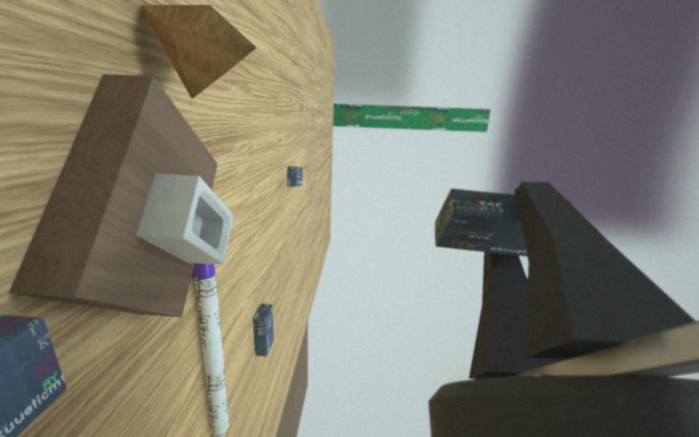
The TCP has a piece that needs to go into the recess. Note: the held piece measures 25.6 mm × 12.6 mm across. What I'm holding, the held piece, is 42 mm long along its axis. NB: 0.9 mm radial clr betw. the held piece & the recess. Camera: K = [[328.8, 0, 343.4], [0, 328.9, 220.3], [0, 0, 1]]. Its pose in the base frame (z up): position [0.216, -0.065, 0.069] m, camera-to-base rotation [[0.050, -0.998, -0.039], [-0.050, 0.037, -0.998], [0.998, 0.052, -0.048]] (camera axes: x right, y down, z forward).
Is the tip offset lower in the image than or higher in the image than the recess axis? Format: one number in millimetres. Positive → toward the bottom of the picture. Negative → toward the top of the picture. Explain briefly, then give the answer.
Tip at x=442, y=219, recess at x=213, y=224
Gap along the axis ≈ 90.4 mm
Pushed straight in, it lands at x=213, y=207
Its miss has a component of 17.0 px toward the top of the picture
Scale that way ≈ 2.5 px/mm
Offset = 17.0 / 2.5 = 6.8 mm
So: -6.8
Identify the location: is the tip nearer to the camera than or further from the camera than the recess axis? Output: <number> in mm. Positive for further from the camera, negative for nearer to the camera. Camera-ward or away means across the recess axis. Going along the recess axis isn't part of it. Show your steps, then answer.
Tip at x=442, y=219, recess at x=213, y=224
Gap along the axis ≈ 90.4 mm
Pushed straight in, it lands at x=213, y=207
Its miss has a component of 0.9 px nearer to the camera
Scale that way ≈ 1.11 px/mm
Offset = 0.9 / 1.11 = 0.8 mm
So: -0.8
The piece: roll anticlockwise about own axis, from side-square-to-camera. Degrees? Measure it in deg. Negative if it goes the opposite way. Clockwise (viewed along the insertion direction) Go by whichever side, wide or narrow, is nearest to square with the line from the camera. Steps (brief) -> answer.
Across its tip, its midline runs from x=442, y=205 to x=443, y=233
Square to the camera, that would run from x=444, y=202 to x=440, y=235
So it's rolled about 33° clockwise
So: -33
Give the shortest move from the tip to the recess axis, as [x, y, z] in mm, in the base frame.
[-6.8, -0.5, 0.0]
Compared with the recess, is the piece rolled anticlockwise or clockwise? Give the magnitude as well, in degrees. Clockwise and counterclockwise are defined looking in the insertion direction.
10° clockwise
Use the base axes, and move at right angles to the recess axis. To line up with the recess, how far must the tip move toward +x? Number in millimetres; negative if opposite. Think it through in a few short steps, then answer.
Move toward the bottom of the picture ≈ 6.8 mm, along [-1.00, 0.05, 0.00]
Move further from the camera ≈ 0.9 mm, along [-0.05, -1.00, 0.00]
x: 6.8 × -1.0 + 0.9 × -0.05 = -6.8 mm
So: -6.8
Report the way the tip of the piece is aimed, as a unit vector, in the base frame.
[0.05, -0.01, -1.00]
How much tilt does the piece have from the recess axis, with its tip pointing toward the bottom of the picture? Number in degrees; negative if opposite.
-3
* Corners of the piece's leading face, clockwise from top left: x=451, y=186, x=453, y=215, x=435, y=248, x=434, y=222
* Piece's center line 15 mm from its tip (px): x=482, y=223
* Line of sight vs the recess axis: 66°
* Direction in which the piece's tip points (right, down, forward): [-0.99, -0.10, 0.05]
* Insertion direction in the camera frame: [-1.00, -0.05, 0.05]
